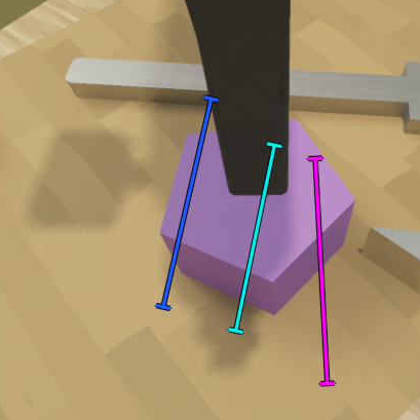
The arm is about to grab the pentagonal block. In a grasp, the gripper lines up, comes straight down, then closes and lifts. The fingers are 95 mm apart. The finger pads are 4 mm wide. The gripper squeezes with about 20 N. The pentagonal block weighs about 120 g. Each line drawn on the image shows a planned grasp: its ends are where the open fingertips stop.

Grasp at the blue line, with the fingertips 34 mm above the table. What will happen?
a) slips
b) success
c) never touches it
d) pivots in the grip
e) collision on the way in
b
